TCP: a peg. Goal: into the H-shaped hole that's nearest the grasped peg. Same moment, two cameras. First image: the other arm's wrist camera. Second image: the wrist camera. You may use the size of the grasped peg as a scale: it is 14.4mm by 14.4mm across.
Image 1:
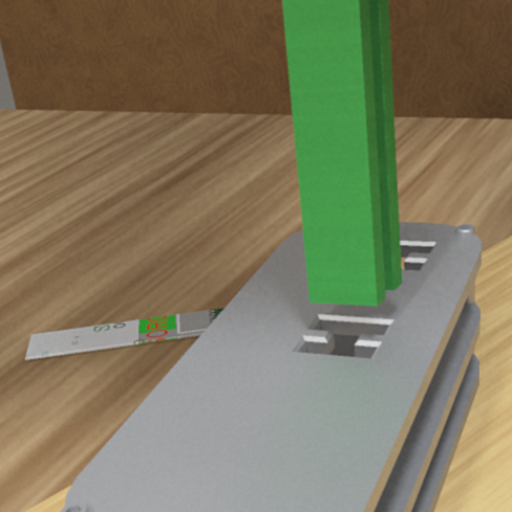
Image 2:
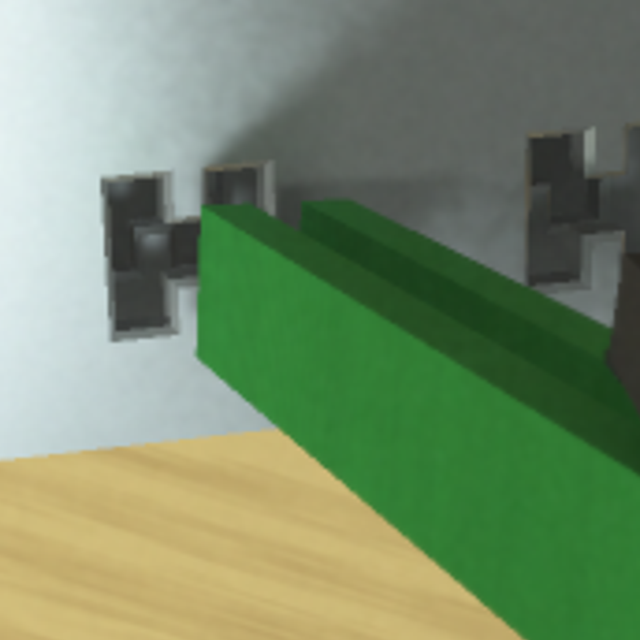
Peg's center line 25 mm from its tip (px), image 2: (389, 354)
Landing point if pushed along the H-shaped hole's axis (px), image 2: (254, 257)
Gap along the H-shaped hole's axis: 6.6 mm
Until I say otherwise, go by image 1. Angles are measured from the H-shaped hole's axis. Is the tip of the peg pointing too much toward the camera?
Yes
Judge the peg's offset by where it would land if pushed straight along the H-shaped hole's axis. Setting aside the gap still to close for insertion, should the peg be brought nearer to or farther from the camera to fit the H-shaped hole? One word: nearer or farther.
nearer
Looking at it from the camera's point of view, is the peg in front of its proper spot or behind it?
behind
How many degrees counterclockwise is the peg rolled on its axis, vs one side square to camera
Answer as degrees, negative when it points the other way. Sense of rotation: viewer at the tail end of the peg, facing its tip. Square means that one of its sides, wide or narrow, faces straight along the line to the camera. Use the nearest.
-23.0
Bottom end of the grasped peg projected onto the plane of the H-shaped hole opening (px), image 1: (358, 322)
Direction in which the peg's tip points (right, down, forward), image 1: [0.11, 0.91, 0.40]
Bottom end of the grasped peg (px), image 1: (356, 292)
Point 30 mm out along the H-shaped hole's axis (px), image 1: (334, 192)
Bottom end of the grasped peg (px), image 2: (272, 278)
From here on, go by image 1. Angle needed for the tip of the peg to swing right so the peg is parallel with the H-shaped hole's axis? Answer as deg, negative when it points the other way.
-0.5
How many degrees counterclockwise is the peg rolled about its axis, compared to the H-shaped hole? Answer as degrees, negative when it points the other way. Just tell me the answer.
-5.3
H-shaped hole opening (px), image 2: (190, 252)
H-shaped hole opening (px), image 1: (343, 335)
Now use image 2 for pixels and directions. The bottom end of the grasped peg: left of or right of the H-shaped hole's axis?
Right
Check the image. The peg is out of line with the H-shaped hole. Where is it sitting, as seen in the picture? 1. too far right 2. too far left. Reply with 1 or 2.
1
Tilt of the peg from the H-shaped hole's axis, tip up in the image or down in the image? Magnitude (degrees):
3.4° down
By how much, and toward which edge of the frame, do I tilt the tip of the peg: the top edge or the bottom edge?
3.4° toward the top edge
